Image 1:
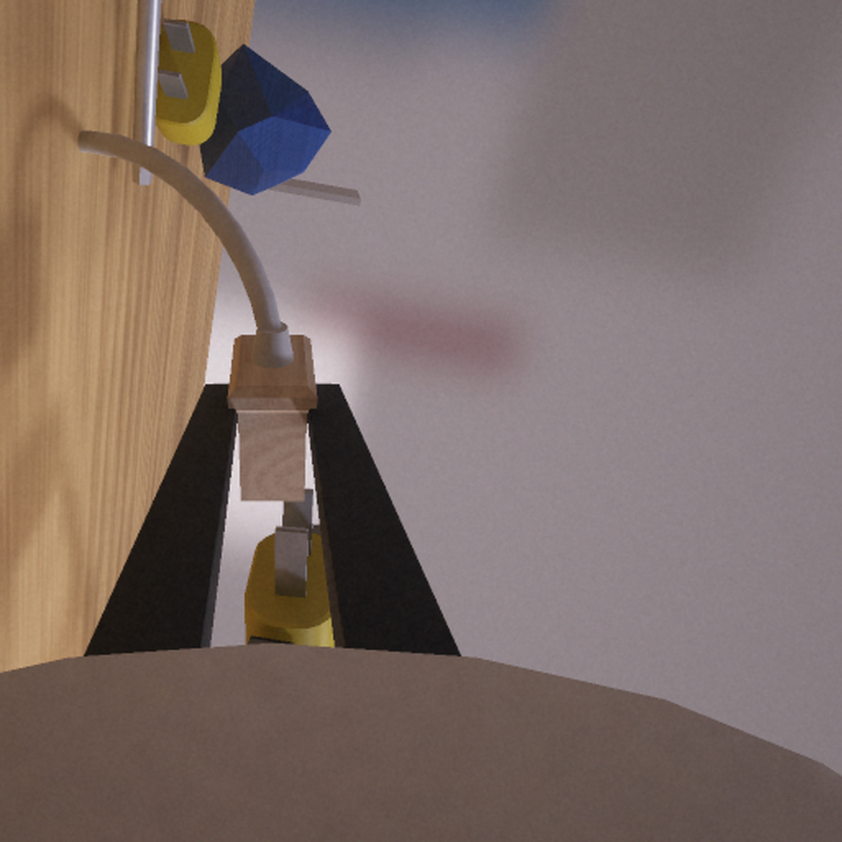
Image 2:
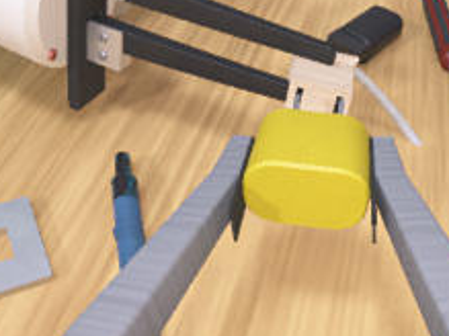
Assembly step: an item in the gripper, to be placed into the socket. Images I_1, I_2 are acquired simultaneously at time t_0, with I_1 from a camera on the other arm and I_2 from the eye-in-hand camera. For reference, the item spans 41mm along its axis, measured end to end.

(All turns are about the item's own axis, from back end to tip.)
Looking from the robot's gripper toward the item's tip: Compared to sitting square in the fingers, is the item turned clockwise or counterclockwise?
Clockwise
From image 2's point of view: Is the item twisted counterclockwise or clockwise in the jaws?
Clockwise
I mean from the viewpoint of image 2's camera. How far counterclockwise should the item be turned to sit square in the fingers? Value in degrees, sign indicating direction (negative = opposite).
+6
